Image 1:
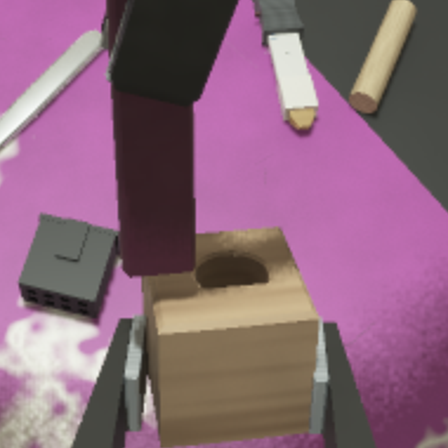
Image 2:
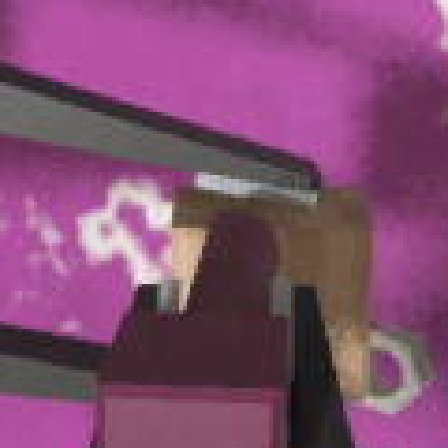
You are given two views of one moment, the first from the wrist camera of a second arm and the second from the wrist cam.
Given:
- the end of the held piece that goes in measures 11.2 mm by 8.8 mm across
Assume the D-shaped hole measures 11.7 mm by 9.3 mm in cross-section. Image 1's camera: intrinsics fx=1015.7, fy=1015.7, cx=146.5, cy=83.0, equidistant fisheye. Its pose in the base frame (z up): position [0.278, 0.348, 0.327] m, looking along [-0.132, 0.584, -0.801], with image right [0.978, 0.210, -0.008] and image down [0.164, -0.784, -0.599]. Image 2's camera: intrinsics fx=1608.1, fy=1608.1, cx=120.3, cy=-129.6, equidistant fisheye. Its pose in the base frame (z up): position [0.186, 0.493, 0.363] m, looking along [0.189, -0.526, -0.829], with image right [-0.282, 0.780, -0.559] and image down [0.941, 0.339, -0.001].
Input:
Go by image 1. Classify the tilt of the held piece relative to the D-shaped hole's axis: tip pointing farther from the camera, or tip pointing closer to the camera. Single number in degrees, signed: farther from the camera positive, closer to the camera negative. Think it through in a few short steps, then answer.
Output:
If it were straight, the held piece would be seen about 57° from end-on
It's seen about 53° from end-on
Its tail end leans 57 - 53 = 4° closer to the camera, so its tip points farther from the camera
Answer: 4

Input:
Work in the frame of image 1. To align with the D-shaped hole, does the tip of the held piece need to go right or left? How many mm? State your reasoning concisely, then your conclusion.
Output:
Tip at (158, 262), D-shaped hole at (231, 272)
Gap along the axis ≈ 6.0 mm
Pushed straight in, it lands at (159, 295)
Its miss has a component of 72.8 px left
Scale that way ≈ 6.44 px/mm
Offset = 72.8 / 6.44 = 11.3 mm
Answer: Right, 11.3 mm

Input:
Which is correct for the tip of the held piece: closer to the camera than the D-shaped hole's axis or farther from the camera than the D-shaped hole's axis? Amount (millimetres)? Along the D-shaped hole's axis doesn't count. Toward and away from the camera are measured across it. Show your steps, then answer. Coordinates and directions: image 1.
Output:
Image 1: tip at (158, 262), D-shaped hole at (231, 272)
Image 2: tip at (236, 252), D-shaped hole at (269, 327)
Let g be the gap along the axis, d the offset away from image 1's camera, and s the offset to the right in image 1
s ≈ -11.3 mm
In image 1 it looks 1.2 mm out along the axis: 0.83 g + 0.55 d + 0.02 s = 1.2
In image 2 it looks -3.6 mm across the axis (right is positive): 0.97 d - 0.23 s = -3.6
Solving: g = 6.0 mm, d = -6.4 mm
Answer: Closer, 6.4 mm

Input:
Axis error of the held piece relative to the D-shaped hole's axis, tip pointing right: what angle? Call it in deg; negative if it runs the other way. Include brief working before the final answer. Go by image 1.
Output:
Tip at (158, 262)
20 mm back along its center line: (154, 146)
If it were straight, that would be at (155, 142)
The difference has a component of 1.3 px left
At about 7.14 px/mm, that's 1.3 / 7.14 = 0.2 mm
Its tail end leans asin(0.2 / 20) = 1° that way, so its tip points right
Answer: 1

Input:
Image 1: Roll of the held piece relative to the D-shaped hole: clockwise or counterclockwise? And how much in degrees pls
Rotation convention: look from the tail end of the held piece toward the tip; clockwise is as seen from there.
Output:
0°
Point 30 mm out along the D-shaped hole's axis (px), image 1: (235, 98)
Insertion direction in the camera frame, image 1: [0.02, 0.92, 0.39]
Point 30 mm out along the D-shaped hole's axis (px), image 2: (274, 412)
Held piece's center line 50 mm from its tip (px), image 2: (206, 387)
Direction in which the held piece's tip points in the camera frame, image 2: [0.13, -0.03, 0.99]
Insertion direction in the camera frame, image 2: [0.07, -0.05, 1.00]
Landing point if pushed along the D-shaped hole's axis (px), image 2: (236, 239)
